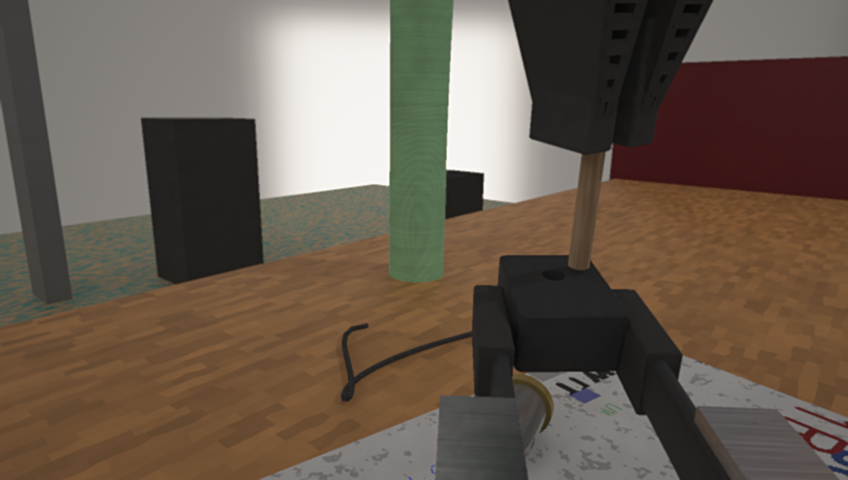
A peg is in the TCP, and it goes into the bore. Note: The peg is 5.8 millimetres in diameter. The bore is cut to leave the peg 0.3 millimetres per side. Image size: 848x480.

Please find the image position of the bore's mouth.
[553, 275]
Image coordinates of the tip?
[578, 266]
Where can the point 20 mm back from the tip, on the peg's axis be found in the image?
[587, 198]
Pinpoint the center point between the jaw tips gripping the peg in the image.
[589, 141]
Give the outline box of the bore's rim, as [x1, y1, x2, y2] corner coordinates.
[541, 269, 565, 280]
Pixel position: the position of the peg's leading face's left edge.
[569, 265]
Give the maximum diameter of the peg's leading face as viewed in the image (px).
18 px
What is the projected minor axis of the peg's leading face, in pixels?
7 px
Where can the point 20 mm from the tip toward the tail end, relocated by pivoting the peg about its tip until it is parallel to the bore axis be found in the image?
[587, 198]
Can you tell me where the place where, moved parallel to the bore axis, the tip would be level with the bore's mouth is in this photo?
[578, 269]
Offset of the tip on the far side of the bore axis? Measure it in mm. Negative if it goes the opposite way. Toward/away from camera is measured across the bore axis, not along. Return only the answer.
5.3
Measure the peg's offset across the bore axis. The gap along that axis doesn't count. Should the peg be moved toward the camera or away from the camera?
toward the camera
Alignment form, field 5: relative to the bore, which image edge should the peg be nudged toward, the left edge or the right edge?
Left edge
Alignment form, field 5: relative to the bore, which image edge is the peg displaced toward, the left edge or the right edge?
Right edge
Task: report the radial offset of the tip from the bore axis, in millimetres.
8.2 mm
